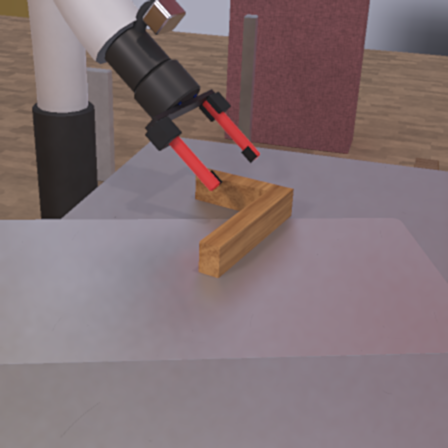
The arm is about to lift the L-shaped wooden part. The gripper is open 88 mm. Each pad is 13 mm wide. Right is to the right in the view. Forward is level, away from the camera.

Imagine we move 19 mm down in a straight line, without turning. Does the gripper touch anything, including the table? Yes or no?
No
